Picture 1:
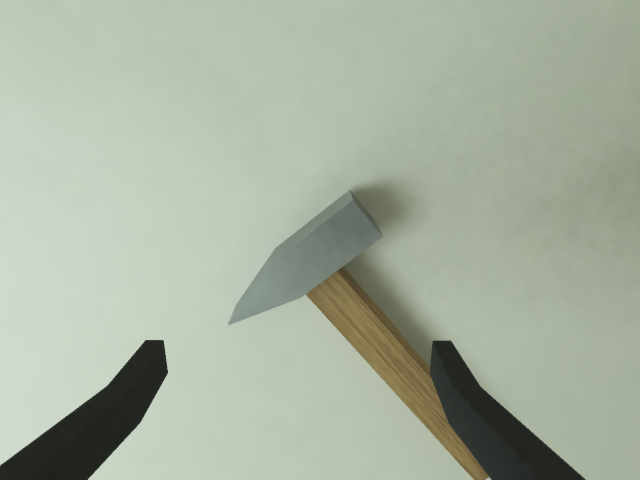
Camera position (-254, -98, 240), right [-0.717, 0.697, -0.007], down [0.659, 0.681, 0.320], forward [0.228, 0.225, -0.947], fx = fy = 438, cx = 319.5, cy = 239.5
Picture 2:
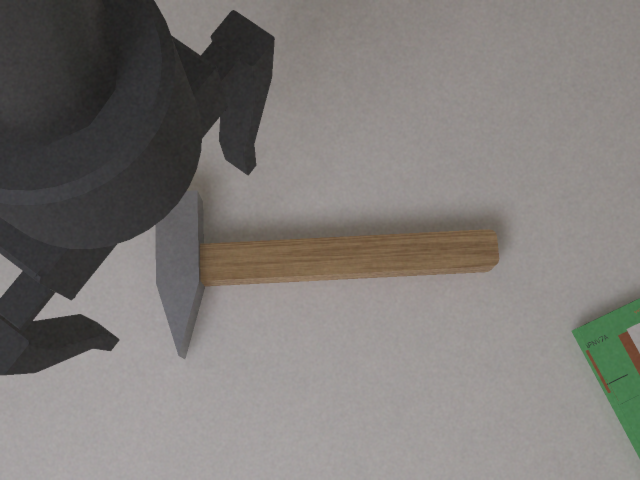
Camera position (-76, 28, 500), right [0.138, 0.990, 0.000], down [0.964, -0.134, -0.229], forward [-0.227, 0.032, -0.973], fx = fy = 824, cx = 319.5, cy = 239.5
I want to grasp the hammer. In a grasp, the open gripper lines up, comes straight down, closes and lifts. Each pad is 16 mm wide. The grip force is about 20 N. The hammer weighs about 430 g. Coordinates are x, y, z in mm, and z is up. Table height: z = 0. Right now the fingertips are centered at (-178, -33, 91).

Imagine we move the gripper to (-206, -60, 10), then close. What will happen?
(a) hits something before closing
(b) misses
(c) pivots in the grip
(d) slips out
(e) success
d
